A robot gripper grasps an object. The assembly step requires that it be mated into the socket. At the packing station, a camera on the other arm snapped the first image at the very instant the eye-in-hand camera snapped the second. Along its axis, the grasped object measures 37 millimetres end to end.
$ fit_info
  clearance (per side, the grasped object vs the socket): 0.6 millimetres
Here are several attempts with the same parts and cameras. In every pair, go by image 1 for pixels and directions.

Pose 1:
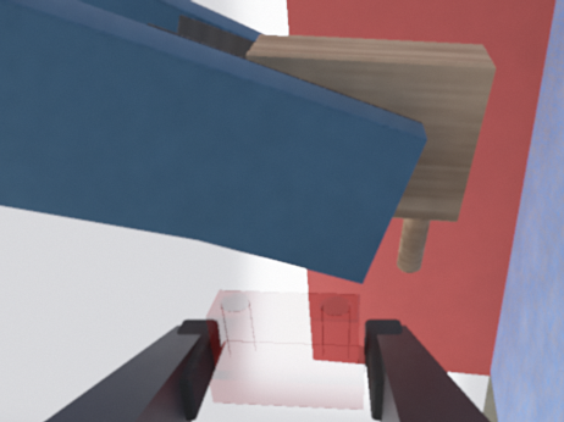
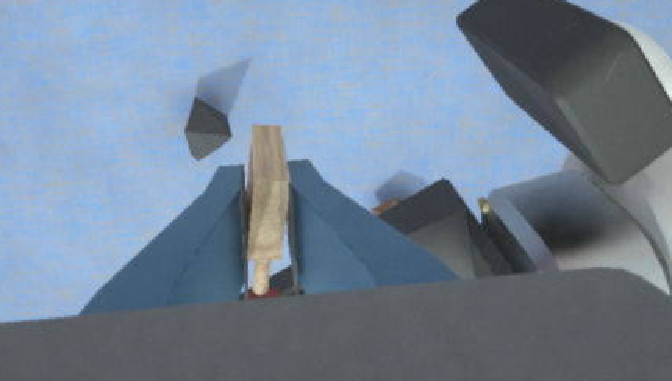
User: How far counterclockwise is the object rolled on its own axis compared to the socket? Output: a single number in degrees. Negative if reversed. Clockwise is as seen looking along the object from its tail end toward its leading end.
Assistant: -0.1
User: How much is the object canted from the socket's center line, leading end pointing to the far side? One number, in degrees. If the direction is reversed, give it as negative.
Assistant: 9.3
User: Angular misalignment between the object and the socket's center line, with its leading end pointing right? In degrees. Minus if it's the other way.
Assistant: -1.7
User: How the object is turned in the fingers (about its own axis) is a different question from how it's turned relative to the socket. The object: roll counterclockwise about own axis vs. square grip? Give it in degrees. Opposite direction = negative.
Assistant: 0.2
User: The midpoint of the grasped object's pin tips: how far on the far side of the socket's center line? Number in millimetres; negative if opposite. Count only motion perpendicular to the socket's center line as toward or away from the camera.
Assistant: -1.3
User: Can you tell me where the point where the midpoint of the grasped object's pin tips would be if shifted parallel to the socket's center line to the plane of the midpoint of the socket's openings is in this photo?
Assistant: (353, 305)

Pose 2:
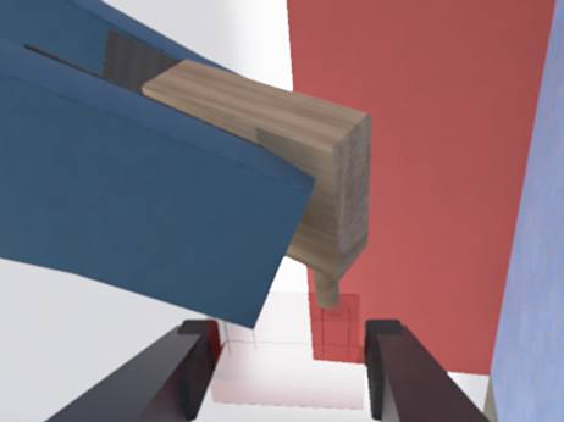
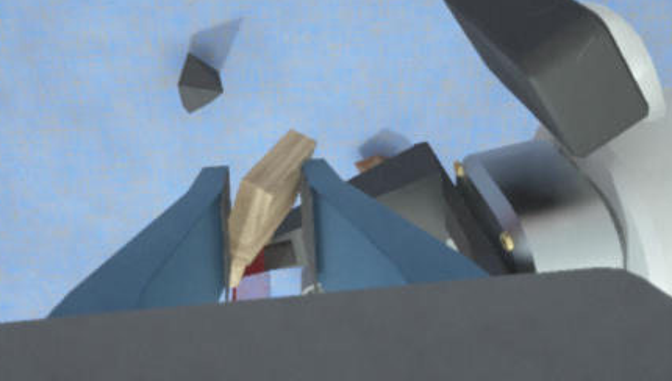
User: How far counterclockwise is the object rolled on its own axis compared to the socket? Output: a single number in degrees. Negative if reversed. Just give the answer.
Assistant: -28.8
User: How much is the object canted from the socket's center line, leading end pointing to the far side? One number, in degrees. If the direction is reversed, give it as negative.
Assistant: 17.4
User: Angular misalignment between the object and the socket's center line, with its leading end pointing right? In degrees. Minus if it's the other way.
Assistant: 3.9
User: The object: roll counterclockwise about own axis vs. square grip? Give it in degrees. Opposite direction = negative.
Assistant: -28.9
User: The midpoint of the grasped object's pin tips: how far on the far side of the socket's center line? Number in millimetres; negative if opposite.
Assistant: 0.1
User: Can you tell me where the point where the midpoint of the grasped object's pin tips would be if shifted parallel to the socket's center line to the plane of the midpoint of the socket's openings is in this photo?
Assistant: (285, 303)

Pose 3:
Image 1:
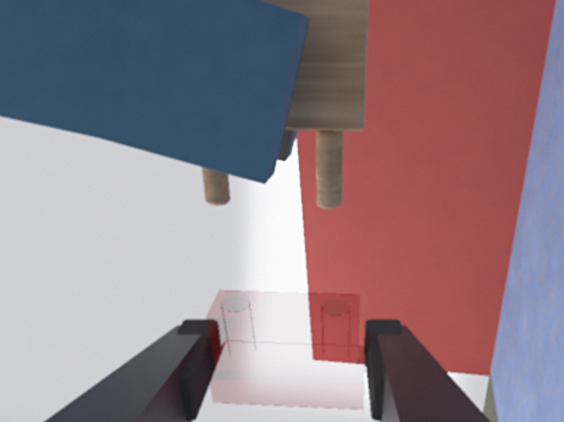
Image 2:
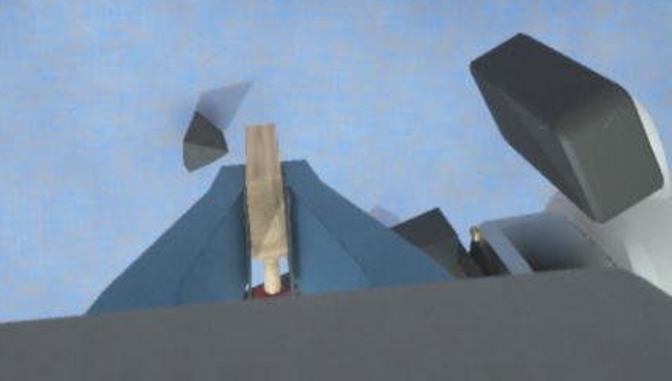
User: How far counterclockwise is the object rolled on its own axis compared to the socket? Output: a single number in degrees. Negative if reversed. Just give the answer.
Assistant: -0.9
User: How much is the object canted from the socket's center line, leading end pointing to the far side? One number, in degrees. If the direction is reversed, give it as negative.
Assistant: -7.9
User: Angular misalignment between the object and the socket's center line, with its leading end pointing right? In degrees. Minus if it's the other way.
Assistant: -2.0
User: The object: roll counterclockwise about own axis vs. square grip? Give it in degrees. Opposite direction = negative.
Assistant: 0.1
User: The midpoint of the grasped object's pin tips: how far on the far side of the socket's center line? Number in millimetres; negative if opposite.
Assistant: 2.4
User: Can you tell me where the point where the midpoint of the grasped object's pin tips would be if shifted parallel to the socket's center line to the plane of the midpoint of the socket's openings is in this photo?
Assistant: (281, 297)

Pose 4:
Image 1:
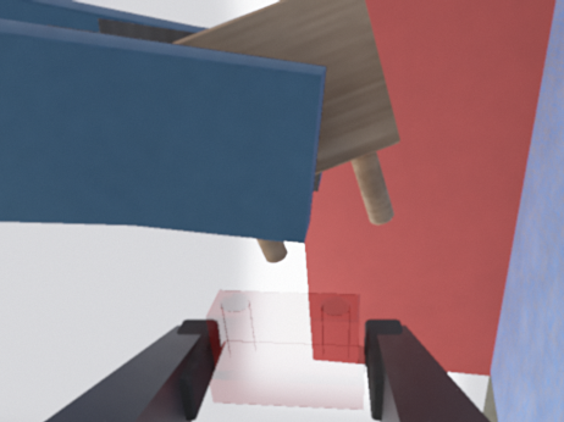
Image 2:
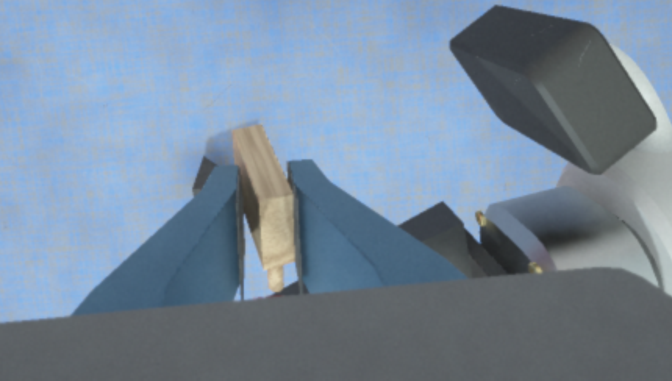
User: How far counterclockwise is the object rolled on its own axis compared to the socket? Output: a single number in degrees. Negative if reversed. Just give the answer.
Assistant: 12.6
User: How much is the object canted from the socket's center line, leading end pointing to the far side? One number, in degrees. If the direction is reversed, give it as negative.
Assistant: -2.9
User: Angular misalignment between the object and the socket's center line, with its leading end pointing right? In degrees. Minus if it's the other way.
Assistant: 17.9
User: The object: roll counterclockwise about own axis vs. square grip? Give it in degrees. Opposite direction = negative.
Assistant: 12.6
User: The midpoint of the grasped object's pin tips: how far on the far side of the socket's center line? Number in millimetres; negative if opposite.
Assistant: -1.2
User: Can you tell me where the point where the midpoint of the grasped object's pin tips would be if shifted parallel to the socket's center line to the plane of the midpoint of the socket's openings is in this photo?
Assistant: (331, 305)
